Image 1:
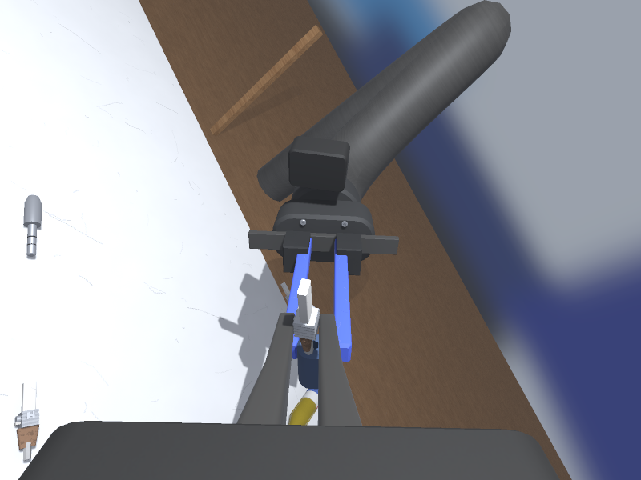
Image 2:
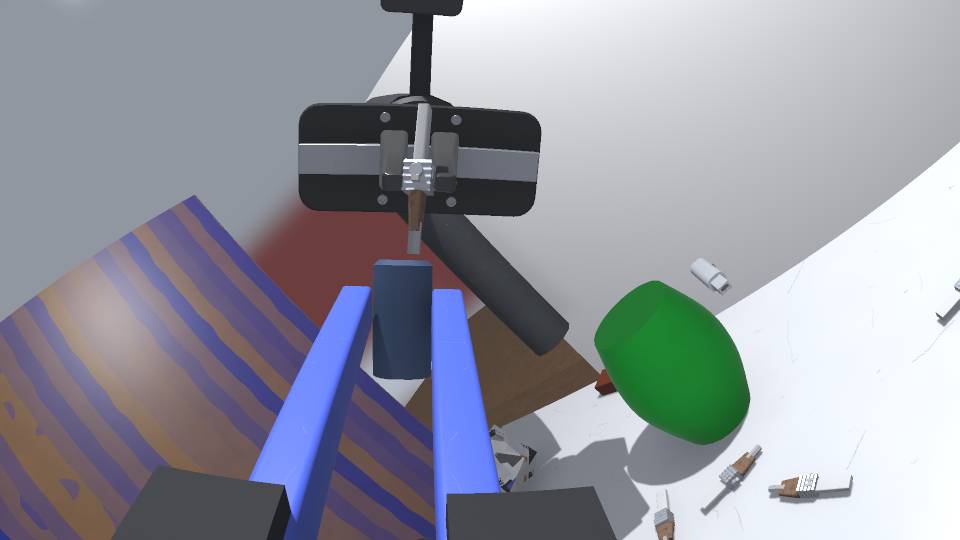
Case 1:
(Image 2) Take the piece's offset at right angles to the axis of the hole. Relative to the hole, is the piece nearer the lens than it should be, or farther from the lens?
Farther

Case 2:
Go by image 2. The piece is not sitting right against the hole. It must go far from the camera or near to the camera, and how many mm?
Near to the camera, by 4.5 mm.

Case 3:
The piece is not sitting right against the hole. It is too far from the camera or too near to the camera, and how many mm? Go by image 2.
Too far from the camera, by 4.5 mm.

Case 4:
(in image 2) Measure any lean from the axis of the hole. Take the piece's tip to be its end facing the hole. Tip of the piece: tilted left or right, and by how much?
Left by 2°

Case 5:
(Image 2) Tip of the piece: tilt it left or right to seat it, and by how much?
Right by 2°

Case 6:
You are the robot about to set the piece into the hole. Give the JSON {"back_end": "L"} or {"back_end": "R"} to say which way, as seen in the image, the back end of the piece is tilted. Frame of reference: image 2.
{"back_end": "R"}

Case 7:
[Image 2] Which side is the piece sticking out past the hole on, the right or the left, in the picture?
right
